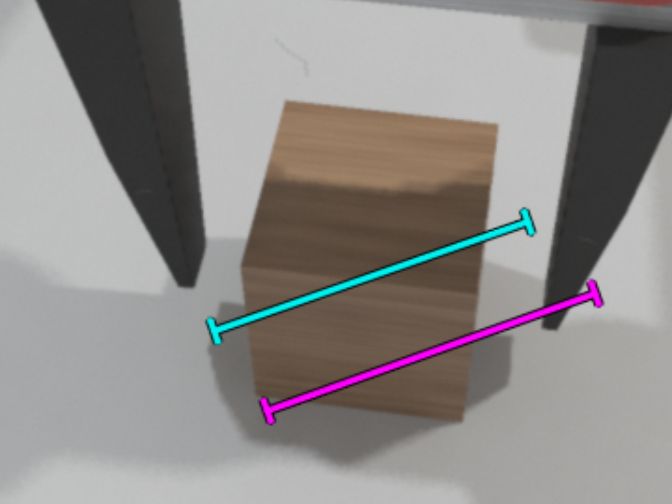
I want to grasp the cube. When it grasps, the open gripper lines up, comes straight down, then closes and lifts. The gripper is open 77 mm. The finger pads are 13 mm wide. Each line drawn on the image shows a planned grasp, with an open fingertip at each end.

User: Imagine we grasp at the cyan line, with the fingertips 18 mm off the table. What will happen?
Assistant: It's held firmly, and lifts cleanly.
